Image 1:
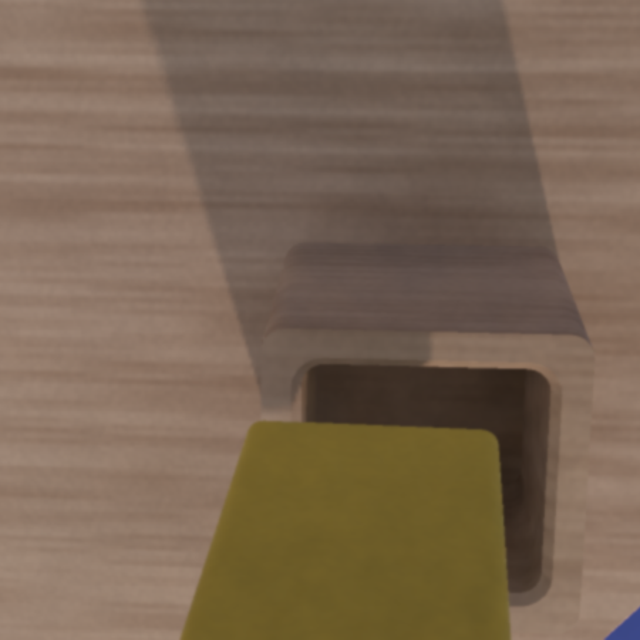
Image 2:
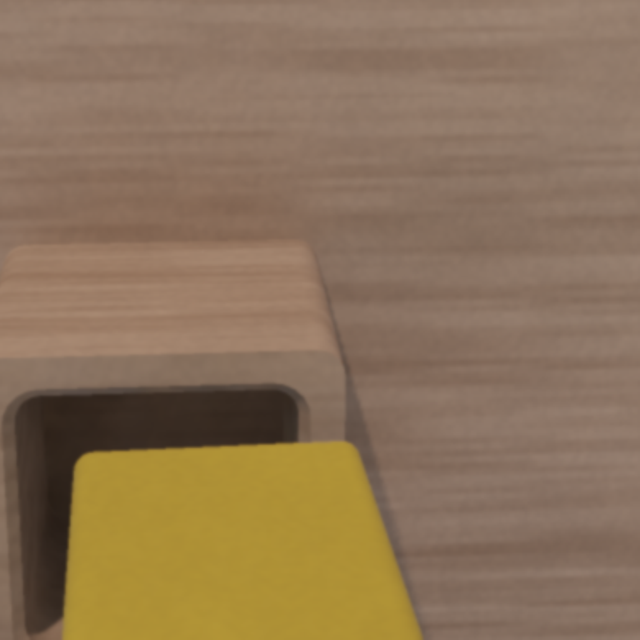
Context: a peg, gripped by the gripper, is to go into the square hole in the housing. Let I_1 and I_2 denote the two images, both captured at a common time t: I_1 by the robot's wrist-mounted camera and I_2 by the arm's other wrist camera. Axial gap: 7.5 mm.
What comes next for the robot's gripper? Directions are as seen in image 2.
Swing the peg's tail end 2.1° left, pivoting on its leading end. Move the peg 4.2 mm left and 0.5 mm away from the camera. Then guide it straight in.
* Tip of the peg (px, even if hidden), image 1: [370, 531]
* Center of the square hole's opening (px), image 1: [423, 484]
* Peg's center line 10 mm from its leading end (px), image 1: [362, 602]
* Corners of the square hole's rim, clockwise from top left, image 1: [300, 366], [553, 373], [541, 598], [300, 590]
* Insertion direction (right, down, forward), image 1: [0.07, -0.27, 0.96]
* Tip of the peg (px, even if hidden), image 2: [219, 571]
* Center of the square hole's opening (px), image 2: [159, 526]
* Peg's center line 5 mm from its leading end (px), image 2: [223, 608]
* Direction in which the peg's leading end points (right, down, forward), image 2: [-0.10, -0.23, 0.97]
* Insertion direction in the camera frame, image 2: [-0.07, -0.27, 0.96]
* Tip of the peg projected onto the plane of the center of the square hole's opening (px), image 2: [217, 518]
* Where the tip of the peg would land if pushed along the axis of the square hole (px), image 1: [372, 488]

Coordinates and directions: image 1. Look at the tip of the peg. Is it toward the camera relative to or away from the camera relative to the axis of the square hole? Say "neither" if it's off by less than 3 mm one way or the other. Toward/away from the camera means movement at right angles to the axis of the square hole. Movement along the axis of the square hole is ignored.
neither

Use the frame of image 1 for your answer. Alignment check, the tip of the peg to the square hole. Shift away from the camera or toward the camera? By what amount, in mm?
Toward, 0.4 mm
